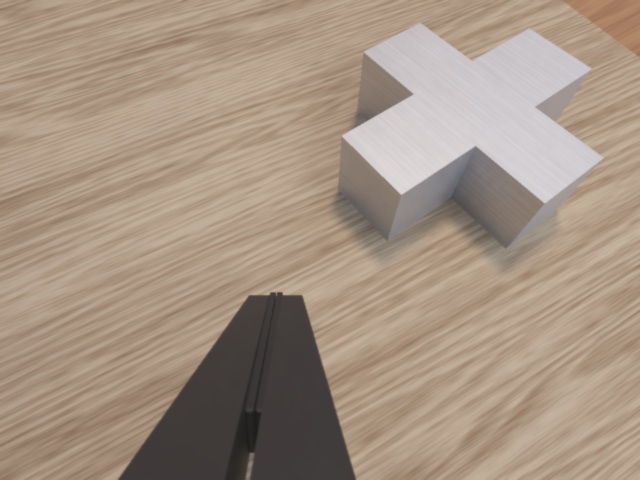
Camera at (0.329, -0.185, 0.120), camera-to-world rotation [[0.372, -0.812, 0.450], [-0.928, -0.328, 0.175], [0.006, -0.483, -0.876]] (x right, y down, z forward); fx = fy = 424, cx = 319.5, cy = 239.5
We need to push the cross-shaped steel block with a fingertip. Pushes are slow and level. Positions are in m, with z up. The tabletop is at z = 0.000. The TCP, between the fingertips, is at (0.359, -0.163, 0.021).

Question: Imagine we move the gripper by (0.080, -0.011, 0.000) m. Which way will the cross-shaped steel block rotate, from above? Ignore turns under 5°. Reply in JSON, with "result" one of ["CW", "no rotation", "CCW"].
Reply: {"result": "CW"}
